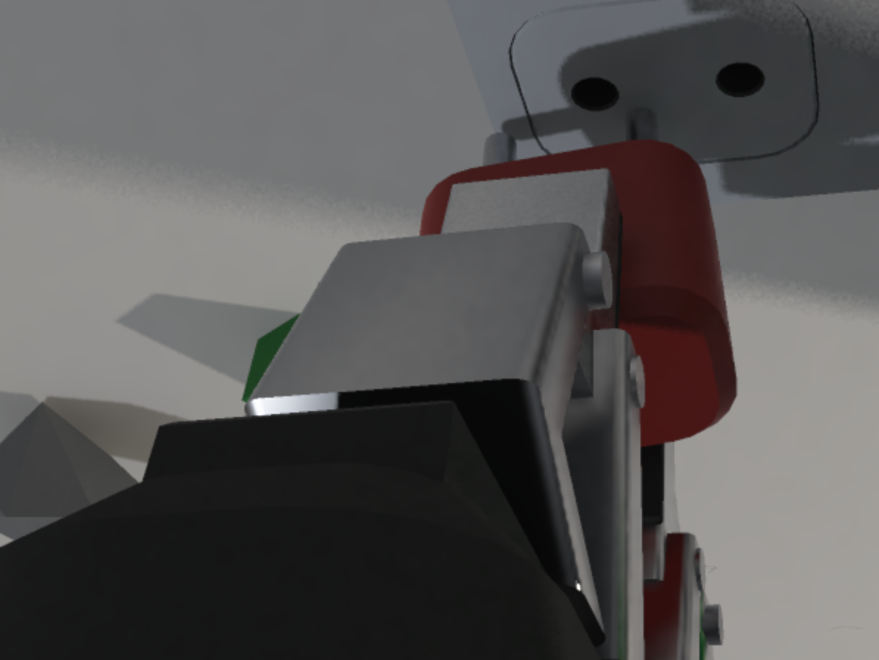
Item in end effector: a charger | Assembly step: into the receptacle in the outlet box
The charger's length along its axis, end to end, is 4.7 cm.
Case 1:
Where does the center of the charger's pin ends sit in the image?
(570, 131)

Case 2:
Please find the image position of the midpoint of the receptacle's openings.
(667, 87)

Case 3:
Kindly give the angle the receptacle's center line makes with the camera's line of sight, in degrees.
45°

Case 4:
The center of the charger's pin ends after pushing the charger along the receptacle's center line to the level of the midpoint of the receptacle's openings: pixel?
(571, 123)

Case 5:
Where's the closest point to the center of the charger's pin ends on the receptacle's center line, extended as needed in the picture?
(666, 95)

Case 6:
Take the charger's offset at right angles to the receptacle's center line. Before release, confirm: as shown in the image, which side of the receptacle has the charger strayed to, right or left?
Left

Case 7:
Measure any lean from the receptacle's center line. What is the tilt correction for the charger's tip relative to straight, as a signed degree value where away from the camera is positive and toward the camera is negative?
-12°

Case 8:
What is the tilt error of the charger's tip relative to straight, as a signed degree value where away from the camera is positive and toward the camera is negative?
+12°

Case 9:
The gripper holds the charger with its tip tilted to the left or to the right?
The tip is tilted to the left.

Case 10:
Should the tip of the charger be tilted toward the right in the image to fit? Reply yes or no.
yes

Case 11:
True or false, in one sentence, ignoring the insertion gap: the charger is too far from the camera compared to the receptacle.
True, it is too far from the camera.
